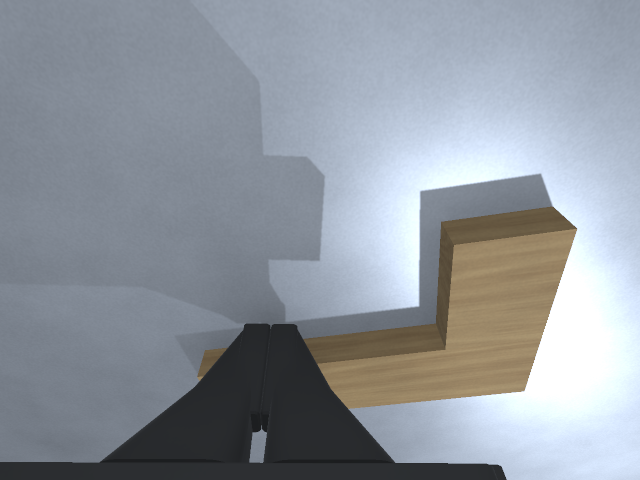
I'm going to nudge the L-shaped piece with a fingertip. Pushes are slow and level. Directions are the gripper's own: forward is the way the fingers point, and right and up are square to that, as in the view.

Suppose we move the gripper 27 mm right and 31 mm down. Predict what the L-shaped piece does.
It slides, and turns counterclockwise by about 35° (seen from above).

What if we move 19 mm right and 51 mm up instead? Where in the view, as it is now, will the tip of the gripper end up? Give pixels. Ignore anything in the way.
(347, 189)
